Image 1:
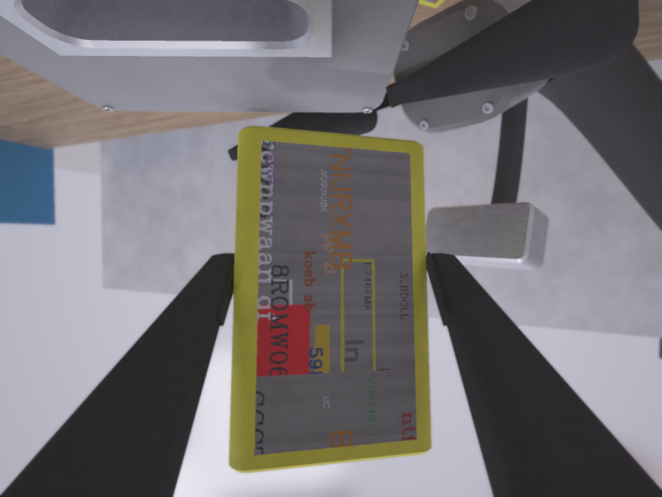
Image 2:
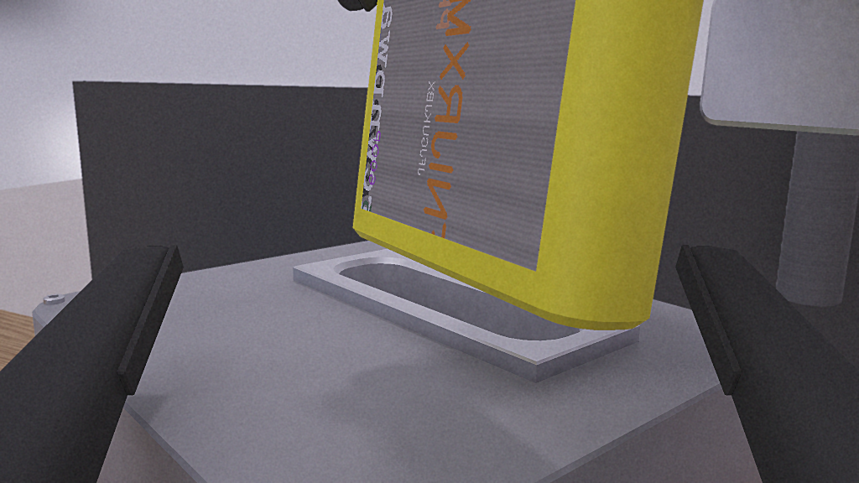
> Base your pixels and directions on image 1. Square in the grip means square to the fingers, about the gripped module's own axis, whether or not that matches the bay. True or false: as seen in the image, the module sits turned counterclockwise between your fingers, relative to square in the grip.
False
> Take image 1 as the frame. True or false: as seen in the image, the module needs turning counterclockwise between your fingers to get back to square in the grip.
True
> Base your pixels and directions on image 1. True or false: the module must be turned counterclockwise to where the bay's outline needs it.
True
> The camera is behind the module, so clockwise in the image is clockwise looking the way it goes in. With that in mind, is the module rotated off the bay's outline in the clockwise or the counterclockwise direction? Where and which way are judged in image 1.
It's rotated off in the clockwise direction.
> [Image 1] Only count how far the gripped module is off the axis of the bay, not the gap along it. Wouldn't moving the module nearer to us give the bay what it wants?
Yes
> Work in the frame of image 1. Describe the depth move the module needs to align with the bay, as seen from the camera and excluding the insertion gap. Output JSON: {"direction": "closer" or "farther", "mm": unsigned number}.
{"direction": "closer", "mm": 23.4}
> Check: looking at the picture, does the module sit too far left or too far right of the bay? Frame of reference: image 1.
Too far right
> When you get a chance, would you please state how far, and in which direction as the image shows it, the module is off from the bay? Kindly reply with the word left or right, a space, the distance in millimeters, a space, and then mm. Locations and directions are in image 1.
right 44.1 mm
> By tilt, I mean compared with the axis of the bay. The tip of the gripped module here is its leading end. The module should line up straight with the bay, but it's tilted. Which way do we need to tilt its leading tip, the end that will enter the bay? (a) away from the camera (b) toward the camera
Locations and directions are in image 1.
b
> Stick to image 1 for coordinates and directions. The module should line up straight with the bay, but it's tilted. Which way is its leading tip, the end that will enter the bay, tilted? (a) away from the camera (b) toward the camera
a
